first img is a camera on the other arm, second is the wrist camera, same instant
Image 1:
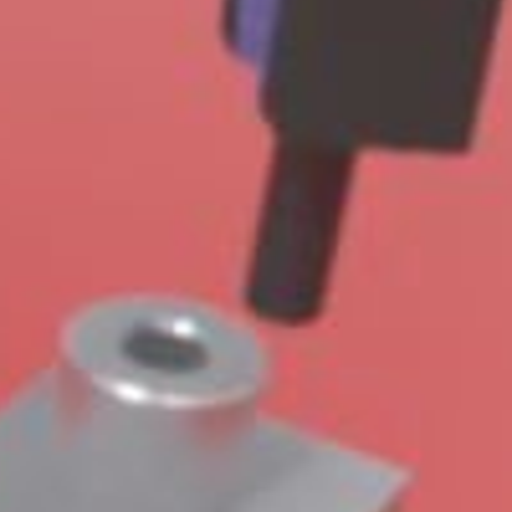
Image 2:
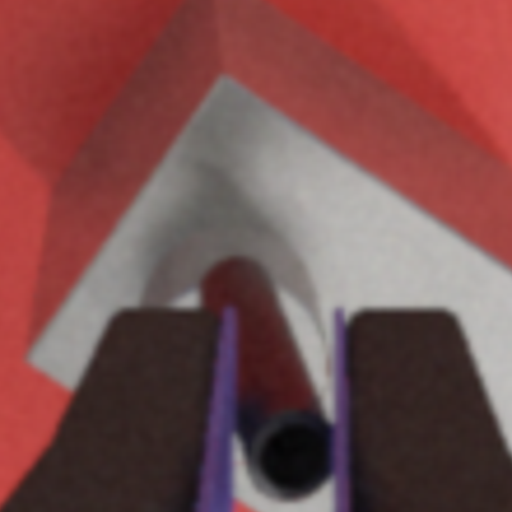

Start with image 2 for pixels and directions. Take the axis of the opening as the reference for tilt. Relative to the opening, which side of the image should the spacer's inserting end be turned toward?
Right
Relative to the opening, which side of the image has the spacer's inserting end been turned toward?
Left
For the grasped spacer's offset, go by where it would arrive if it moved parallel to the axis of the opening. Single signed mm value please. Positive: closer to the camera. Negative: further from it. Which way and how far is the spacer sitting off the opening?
10
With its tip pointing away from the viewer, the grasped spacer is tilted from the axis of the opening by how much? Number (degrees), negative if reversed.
-1
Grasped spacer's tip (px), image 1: [282, 302]
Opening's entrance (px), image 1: [167, 346]
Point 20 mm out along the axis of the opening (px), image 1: [199, 151]
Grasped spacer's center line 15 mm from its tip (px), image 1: [312, 164]
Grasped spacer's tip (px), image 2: [235, 294]
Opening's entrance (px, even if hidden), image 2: [234, 372]
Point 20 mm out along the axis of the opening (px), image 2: [244, 479]
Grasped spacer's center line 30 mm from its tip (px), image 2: [292, 455]
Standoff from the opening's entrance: 5 mm
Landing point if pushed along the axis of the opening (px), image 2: [233, 272]
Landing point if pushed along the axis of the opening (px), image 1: [273, 350]
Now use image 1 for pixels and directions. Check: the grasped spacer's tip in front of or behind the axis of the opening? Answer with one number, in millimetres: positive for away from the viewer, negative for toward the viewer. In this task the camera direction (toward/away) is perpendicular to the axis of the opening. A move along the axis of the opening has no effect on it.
+3
